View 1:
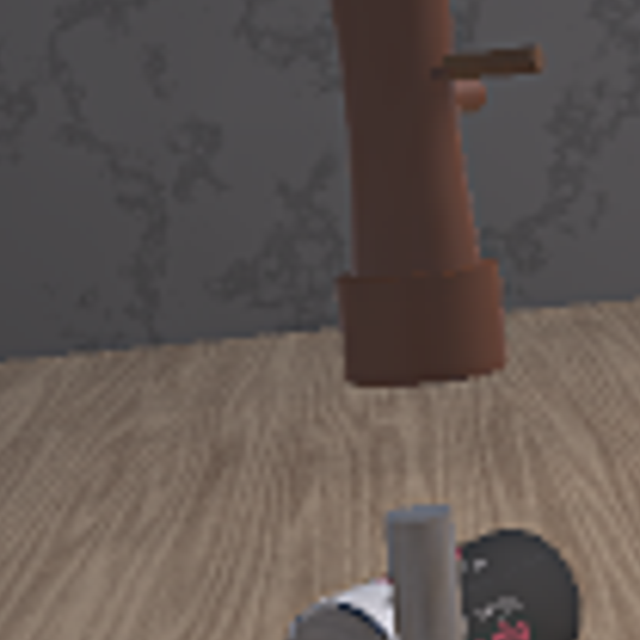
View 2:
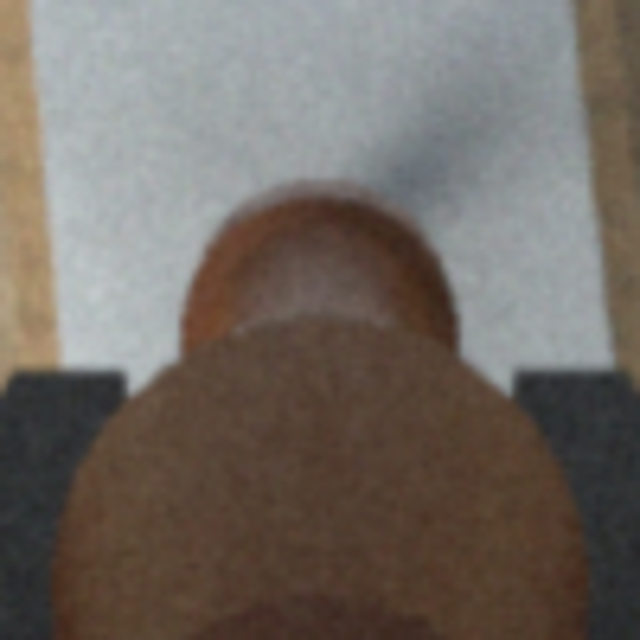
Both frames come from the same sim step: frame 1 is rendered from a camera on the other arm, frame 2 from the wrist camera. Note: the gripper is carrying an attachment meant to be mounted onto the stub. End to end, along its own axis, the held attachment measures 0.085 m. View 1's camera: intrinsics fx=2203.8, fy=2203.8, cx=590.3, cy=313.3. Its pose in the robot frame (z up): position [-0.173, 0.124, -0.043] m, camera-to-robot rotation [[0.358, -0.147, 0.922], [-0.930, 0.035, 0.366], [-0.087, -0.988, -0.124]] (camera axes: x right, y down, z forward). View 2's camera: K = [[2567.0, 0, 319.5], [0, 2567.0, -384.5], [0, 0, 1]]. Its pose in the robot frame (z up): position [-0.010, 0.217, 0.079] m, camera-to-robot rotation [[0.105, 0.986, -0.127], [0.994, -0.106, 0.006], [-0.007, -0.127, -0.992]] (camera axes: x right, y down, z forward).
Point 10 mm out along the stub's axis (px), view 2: (374, 321)
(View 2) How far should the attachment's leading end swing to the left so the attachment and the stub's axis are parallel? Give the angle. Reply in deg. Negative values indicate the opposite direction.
0
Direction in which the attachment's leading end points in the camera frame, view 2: [0.00, 0.12, 0.99]
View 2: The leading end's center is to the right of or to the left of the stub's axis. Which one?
Left
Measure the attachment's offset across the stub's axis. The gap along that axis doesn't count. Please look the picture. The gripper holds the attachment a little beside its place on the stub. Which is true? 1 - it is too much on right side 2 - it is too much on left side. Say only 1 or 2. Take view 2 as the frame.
2
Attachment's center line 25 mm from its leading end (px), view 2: (319, 390)
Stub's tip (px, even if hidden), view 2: (372, 298)
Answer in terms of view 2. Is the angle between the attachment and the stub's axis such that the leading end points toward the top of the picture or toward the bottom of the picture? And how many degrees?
1° up
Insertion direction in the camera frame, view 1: [0.09, 0.99, 0.12]
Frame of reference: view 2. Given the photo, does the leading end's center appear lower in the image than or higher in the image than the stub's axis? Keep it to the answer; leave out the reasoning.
Higher
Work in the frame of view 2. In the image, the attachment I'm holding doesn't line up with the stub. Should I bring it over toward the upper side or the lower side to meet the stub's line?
lower
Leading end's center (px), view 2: (319, 312)
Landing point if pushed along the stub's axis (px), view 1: (440, 515)
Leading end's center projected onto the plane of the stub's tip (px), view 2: (321, 281)
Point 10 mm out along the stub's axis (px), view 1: (407, 409)
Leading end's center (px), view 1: (427, 374)
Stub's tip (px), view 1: (417, 512)
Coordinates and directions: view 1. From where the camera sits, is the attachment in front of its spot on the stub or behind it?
in front
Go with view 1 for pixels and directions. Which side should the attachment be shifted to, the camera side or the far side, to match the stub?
The far side, 2.6 mm.
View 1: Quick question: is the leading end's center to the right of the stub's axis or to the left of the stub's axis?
Right
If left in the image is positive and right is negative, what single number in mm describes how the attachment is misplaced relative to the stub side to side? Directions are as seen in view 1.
-2.1 mm
